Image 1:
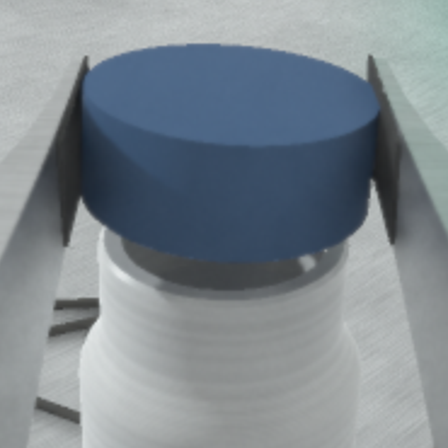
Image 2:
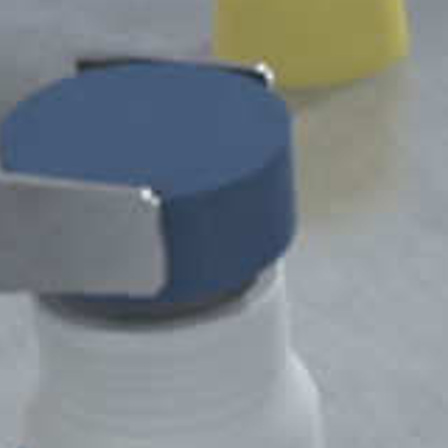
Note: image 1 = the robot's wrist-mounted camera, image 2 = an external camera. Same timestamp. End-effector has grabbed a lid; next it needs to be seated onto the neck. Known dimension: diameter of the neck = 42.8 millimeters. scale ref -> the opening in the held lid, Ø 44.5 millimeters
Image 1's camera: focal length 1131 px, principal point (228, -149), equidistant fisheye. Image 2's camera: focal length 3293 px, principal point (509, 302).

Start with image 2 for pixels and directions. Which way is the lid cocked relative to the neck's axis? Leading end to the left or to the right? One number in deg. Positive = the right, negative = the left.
-1.0
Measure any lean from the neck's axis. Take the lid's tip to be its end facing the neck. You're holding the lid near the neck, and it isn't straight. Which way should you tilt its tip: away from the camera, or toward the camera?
toward
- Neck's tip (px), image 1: (224, 236)
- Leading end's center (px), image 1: (224, 195)
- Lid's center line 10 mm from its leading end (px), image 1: (228, 141)
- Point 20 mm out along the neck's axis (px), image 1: (226, 131)
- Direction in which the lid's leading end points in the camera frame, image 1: [-0.07, 0.99, 0.13]
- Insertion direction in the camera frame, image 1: [-0.02, 0.98, 0.17]
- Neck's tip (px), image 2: (156, 274)
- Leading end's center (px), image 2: (152, 231)
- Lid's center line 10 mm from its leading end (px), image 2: (148, 179)
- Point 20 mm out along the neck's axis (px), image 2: (145, 167)
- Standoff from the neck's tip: 8.1 mm
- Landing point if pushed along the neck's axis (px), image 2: (156, 274)
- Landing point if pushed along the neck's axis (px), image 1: (223, 237)
